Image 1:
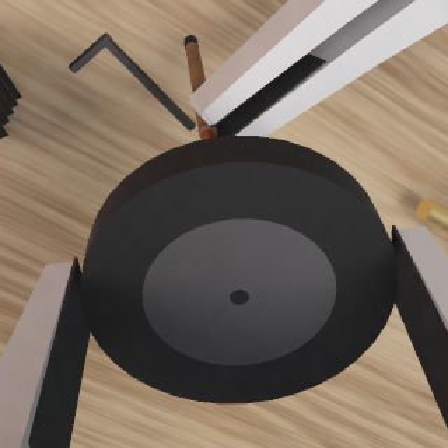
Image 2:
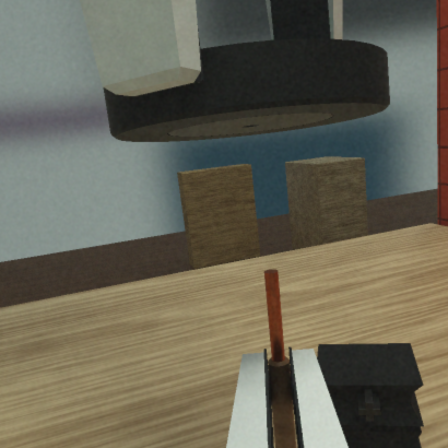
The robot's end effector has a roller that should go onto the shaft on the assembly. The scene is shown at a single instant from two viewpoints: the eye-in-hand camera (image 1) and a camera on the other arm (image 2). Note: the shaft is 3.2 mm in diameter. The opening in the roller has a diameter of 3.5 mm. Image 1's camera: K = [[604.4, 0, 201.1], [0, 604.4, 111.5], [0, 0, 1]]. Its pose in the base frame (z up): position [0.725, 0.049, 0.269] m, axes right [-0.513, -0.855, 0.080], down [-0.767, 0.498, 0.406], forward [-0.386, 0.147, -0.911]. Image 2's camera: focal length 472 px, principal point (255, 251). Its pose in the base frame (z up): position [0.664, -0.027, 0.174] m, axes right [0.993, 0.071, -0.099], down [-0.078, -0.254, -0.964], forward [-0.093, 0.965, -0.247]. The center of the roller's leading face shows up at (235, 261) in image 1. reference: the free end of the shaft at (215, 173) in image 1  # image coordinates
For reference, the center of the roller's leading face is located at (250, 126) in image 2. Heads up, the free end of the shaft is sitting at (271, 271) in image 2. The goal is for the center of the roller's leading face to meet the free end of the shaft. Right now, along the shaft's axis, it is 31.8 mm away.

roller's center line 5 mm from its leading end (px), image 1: (237, 279)
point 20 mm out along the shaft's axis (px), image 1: (224, 220)
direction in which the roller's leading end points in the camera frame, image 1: [-0.02, -0.45, 0.89]
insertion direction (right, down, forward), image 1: [-0.07, -0.40, 0.91]
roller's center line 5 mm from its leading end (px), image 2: (247, 101)
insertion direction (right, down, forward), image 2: [0.09, 0.97, 0.25]
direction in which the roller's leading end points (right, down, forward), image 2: [0.11, 0.98, 0.17]
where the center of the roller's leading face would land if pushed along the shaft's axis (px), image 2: (263, 271)
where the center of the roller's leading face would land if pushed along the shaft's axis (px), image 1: (219, 178)

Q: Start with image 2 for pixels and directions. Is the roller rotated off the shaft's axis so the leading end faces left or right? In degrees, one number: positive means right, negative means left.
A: 1.1

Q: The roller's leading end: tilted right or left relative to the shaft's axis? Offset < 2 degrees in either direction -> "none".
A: none

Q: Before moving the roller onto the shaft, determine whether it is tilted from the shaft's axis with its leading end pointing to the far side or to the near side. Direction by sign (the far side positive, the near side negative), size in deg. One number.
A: -4.3

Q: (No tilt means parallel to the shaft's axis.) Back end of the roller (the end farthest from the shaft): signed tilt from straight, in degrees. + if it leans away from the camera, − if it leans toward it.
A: 4.3°

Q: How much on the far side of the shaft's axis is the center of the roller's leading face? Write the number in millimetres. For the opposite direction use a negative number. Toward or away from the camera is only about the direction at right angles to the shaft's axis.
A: 0
